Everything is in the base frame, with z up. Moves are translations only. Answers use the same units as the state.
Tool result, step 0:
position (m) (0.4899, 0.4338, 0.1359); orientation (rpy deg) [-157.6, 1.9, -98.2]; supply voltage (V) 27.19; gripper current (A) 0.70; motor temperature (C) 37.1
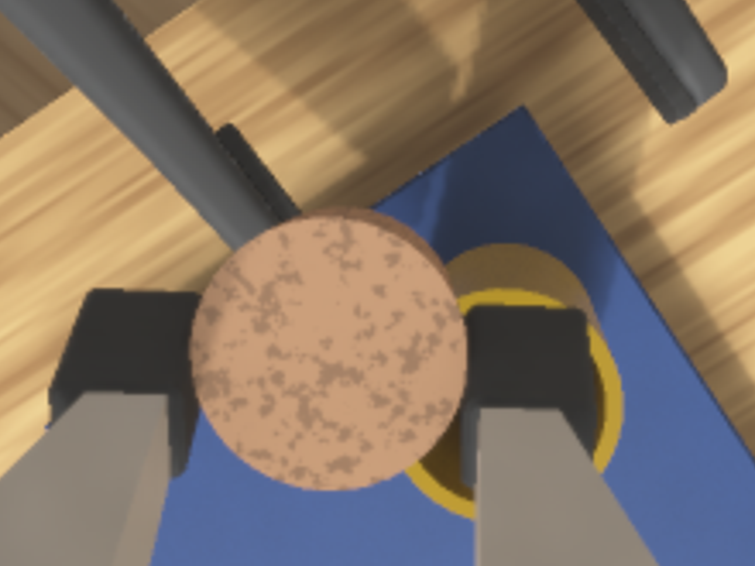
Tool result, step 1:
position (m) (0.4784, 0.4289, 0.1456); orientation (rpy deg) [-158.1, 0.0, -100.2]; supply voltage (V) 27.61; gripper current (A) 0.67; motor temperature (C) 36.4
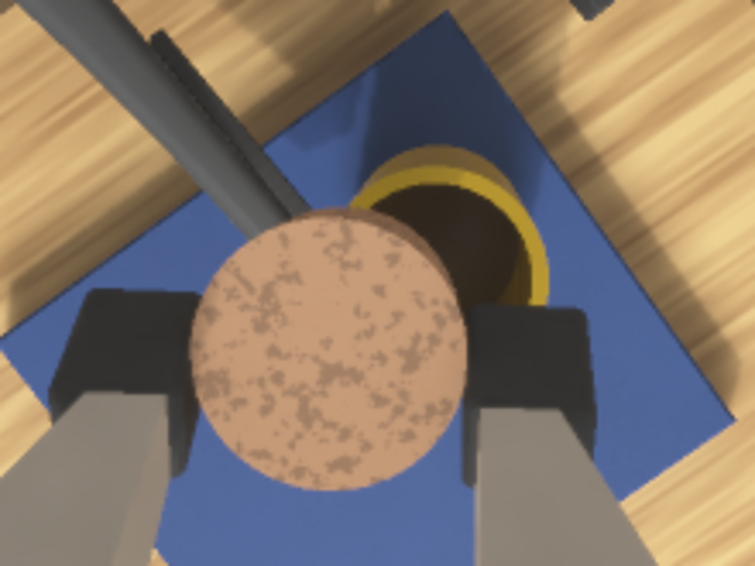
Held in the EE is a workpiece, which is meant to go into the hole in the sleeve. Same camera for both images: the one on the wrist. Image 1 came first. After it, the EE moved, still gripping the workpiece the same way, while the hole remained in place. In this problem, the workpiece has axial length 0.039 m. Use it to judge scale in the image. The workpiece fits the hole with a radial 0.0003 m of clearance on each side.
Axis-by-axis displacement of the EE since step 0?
(-0.0115, -0.0049, 0.0097)
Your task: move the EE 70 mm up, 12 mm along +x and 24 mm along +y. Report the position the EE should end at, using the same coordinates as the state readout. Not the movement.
(0.4904, 0.4529, 0.2156)
